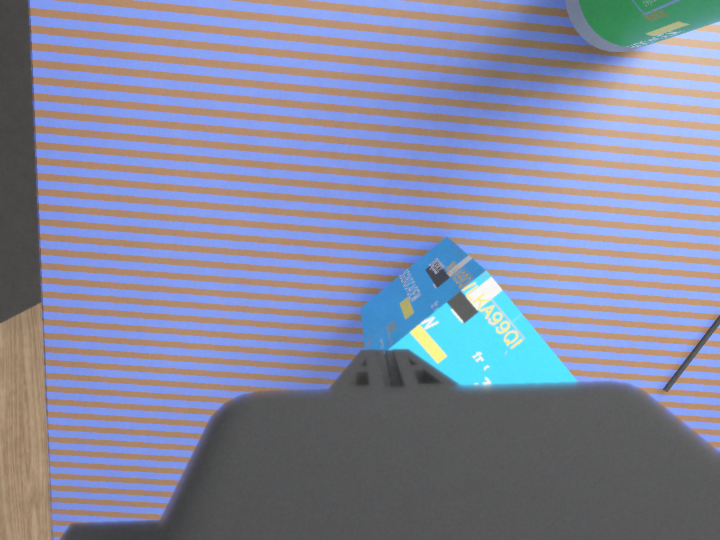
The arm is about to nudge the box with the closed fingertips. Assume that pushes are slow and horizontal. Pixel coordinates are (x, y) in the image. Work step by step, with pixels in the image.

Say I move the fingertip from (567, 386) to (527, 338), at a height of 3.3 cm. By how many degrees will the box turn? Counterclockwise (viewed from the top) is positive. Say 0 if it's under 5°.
Center of mass: (459, 347)
Looking along the push, its line passes 2.9 cm right of the center of mass.
Pushing on the right turns it counterclockwise.
Answer: 20
